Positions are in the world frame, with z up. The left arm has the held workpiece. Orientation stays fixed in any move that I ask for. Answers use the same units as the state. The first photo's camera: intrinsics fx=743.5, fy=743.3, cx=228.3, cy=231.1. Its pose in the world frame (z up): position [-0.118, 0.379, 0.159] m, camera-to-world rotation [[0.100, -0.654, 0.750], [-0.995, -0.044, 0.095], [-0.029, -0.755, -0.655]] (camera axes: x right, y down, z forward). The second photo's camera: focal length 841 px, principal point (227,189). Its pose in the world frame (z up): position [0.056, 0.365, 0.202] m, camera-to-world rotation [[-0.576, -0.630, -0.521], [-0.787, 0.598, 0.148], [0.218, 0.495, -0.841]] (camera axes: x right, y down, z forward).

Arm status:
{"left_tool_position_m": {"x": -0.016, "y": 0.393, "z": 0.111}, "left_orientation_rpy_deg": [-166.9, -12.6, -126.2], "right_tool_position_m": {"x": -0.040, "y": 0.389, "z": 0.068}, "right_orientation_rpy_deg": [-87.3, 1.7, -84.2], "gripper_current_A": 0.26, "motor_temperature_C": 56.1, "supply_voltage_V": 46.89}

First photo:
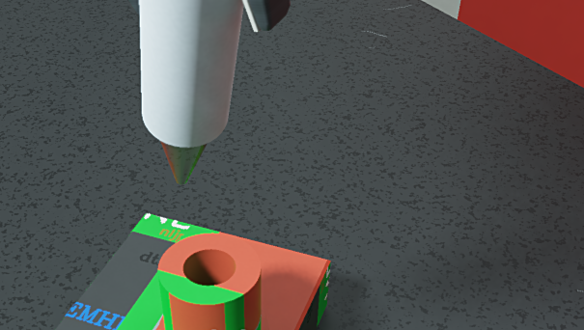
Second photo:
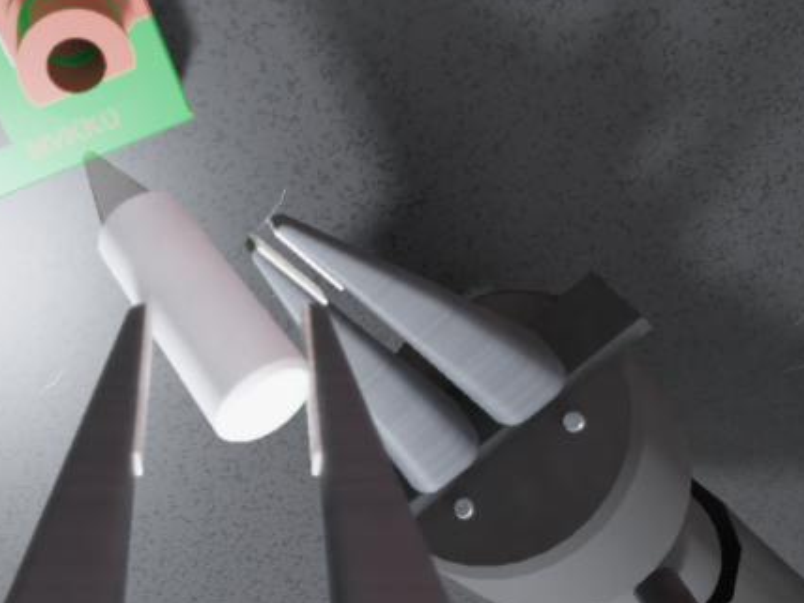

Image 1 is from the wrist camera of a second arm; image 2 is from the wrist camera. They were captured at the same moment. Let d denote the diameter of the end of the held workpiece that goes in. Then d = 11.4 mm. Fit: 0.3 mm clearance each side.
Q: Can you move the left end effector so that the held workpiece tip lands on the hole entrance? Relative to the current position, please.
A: {"x": 0.004, "y": -0.004, "z": -0.028}

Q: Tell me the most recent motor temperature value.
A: 56.1 C
